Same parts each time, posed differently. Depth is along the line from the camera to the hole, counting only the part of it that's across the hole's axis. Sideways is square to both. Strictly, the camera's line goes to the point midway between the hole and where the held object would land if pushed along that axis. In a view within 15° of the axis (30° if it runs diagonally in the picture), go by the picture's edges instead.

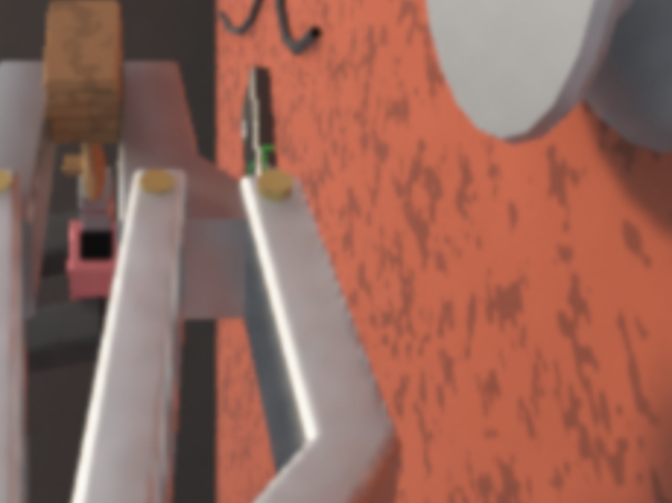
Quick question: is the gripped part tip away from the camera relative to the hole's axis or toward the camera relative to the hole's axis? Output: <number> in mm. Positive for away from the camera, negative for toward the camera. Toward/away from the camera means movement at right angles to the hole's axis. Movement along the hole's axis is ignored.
3.7
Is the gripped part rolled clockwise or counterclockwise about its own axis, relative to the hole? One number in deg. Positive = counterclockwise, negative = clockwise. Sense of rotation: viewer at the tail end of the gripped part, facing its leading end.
0
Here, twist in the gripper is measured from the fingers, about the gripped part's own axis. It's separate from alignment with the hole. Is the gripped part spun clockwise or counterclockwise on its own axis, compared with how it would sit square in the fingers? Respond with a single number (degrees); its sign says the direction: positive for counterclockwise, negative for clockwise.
0

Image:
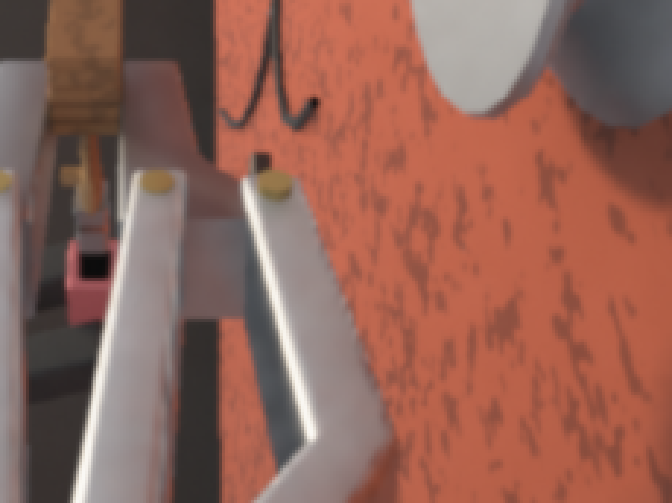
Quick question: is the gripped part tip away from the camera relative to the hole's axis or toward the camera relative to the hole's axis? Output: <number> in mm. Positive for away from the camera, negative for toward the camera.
0.0
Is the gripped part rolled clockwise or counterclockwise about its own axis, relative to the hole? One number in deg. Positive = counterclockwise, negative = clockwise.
0
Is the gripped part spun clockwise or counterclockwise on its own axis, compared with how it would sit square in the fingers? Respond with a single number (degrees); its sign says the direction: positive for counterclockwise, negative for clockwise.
0

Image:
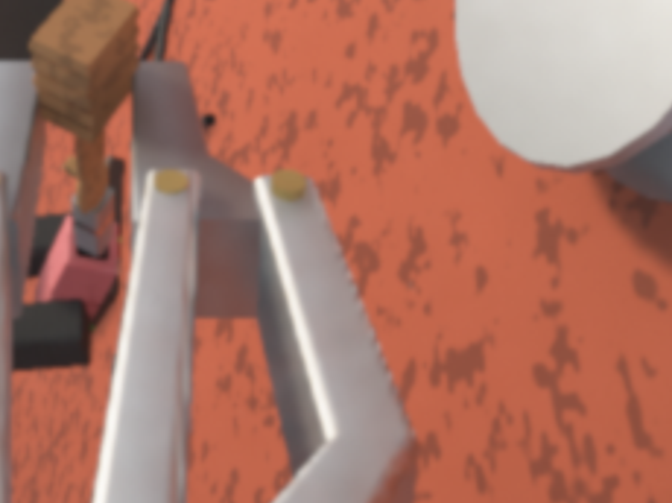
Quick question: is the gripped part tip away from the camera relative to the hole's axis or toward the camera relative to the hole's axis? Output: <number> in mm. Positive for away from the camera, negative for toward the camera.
0.0
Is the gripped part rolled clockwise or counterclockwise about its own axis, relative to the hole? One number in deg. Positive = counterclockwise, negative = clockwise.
-30
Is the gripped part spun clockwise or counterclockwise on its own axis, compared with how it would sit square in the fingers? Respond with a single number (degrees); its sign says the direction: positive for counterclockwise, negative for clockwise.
-30
